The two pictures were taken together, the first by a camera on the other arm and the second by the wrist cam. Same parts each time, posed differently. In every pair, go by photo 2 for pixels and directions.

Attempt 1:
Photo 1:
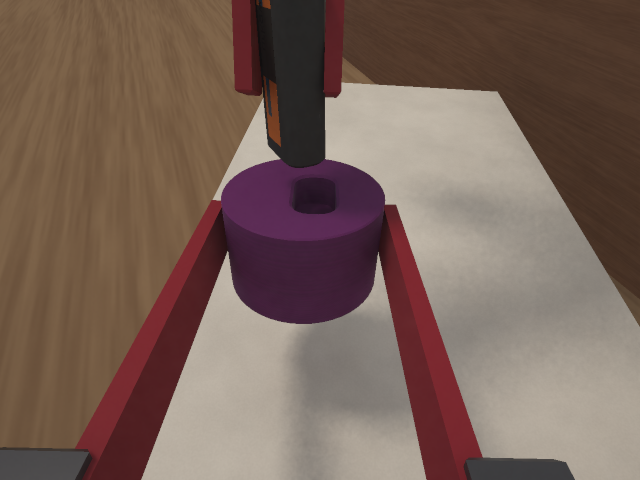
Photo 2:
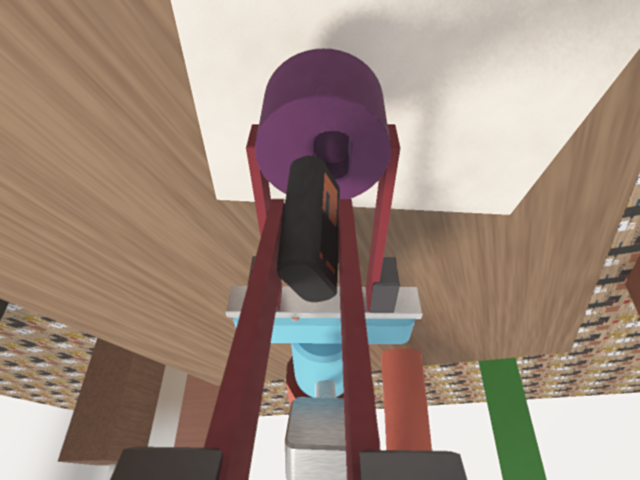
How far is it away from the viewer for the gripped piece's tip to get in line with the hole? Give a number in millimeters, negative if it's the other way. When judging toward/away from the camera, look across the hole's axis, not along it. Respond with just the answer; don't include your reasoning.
1.4
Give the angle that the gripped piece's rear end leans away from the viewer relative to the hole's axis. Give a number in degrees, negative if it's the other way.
0.0
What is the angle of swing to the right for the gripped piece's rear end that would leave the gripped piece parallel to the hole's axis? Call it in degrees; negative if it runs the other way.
2.0
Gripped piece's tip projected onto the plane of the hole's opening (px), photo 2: [316, 155]

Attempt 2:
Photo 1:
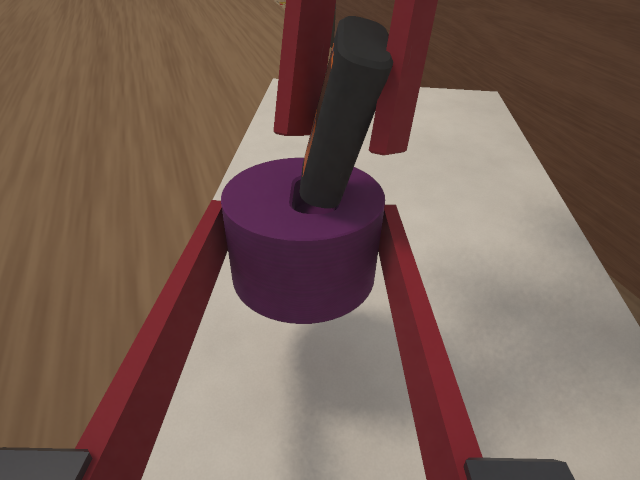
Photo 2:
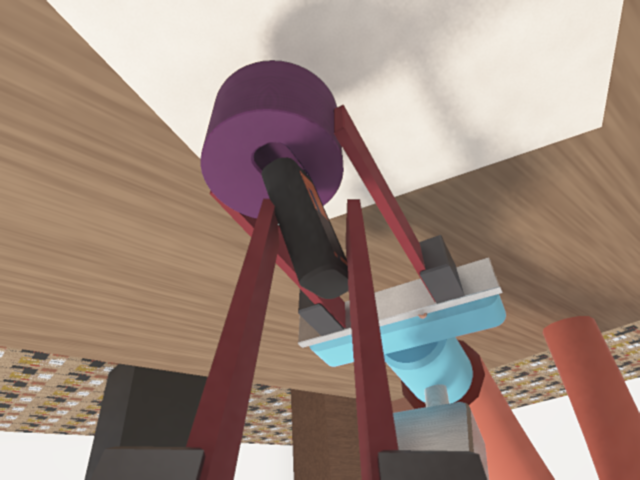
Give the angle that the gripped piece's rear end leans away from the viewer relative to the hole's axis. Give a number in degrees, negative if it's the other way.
4.8
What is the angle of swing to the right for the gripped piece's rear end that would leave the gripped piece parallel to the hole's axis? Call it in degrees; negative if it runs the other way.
-18.0
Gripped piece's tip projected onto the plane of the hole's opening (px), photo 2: [287, 170]

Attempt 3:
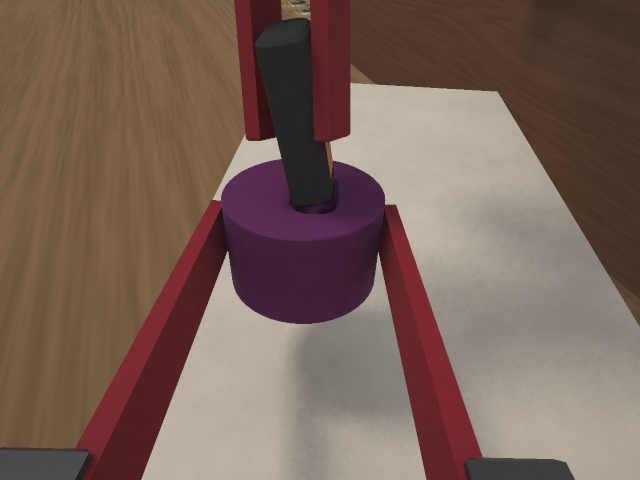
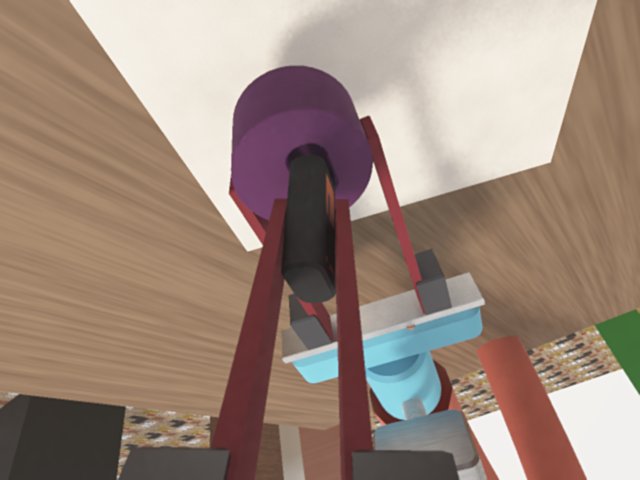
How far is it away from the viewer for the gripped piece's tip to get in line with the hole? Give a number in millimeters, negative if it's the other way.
-0.3
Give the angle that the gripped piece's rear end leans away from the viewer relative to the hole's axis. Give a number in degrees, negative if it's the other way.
5.2
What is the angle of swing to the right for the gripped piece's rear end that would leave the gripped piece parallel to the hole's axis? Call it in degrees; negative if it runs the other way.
9.1
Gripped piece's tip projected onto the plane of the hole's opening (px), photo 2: [312, 173]
